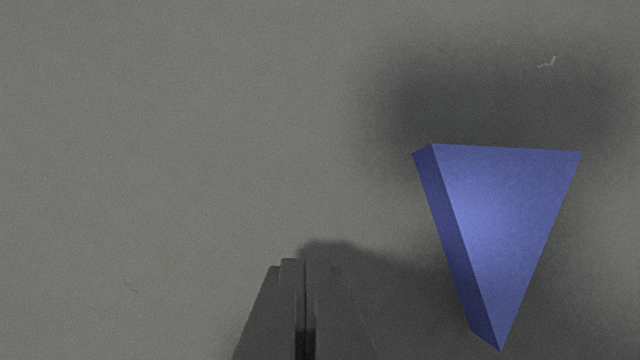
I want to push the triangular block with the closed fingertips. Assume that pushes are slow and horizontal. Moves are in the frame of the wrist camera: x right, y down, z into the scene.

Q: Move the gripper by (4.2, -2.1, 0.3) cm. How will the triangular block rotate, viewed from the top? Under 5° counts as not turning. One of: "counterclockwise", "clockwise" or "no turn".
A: clockwise

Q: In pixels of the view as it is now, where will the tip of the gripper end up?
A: (471, 207)

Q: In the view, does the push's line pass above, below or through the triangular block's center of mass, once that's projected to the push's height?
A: Above it

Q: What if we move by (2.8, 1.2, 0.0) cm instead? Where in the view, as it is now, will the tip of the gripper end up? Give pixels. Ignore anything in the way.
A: (417, 339)

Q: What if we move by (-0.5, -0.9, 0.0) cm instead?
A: (286, 256)

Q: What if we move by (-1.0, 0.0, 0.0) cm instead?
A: (264, 291)

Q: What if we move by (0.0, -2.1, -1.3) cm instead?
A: (303, 207)
